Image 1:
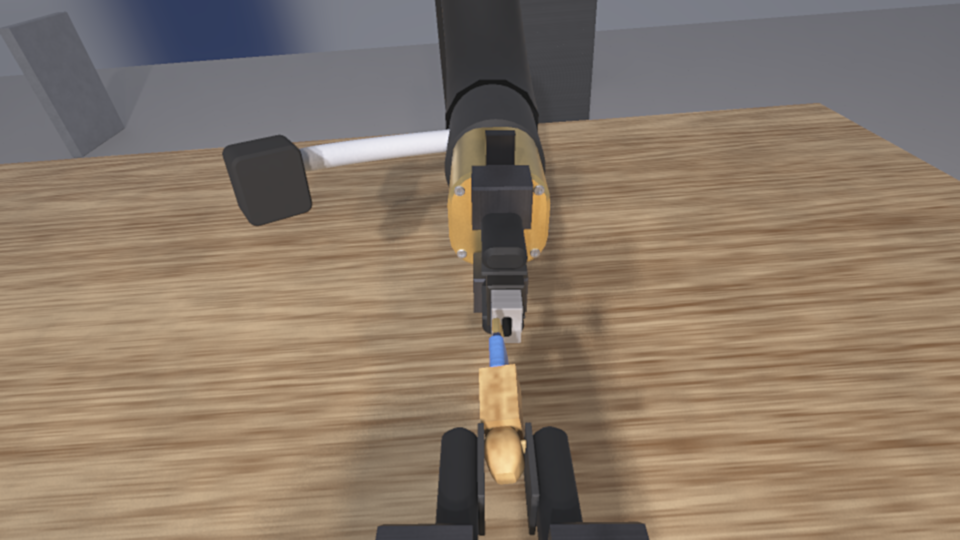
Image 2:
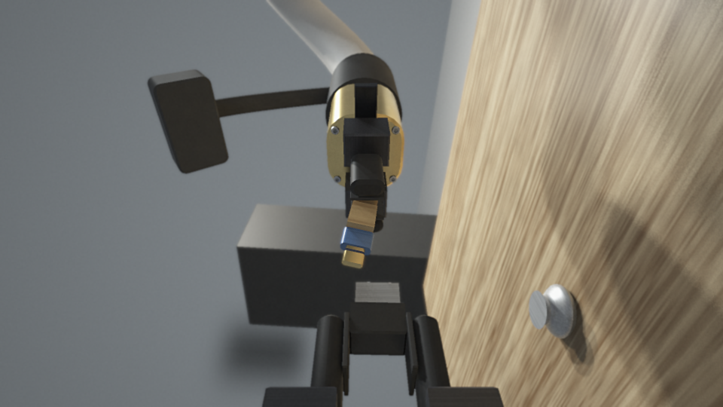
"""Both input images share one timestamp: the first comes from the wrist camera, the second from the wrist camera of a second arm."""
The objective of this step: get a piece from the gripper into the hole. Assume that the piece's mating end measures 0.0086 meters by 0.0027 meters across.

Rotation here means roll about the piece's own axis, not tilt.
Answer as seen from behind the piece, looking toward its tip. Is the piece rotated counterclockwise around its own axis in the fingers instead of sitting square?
yes
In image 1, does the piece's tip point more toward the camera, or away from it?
away
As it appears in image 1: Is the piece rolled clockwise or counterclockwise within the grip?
counterclockwise
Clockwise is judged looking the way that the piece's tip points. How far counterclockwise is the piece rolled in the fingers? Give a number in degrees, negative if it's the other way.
10.0
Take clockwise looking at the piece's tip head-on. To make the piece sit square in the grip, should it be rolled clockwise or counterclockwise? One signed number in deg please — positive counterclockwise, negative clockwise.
10.0
